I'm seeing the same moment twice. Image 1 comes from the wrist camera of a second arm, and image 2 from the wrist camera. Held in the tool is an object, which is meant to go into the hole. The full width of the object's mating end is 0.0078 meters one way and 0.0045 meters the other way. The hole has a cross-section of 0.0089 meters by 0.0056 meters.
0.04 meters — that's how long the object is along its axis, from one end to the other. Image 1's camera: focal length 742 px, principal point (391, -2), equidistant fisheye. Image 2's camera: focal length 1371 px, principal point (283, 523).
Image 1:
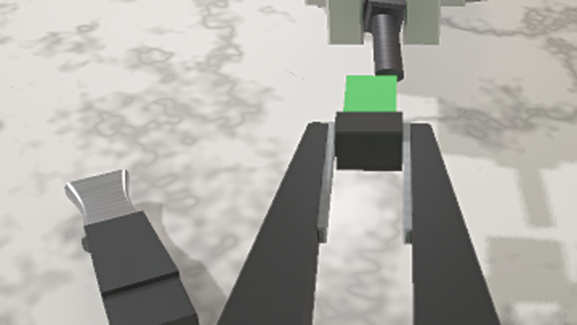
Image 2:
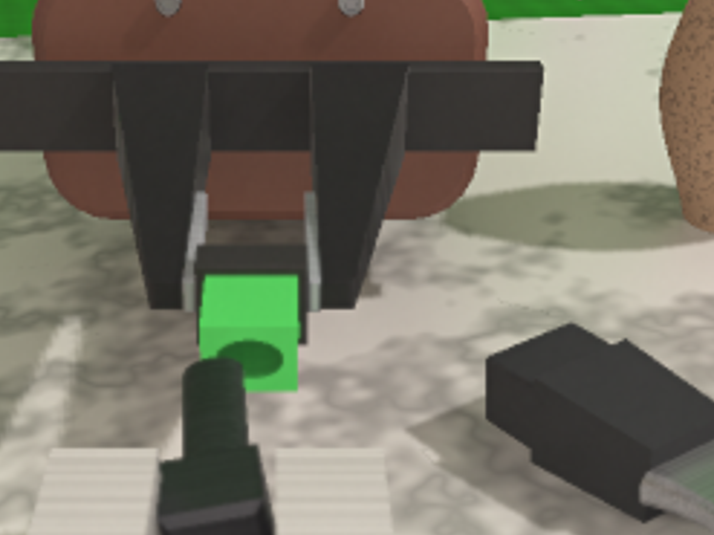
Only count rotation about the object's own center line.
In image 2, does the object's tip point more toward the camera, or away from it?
away

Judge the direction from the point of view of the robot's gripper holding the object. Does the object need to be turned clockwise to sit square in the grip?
yes

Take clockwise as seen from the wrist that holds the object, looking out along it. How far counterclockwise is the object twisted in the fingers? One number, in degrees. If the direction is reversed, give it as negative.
9.9

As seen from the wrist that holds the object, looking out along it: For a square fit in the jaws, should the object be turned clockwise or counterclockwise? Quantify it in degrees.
clockwise, 9.9°
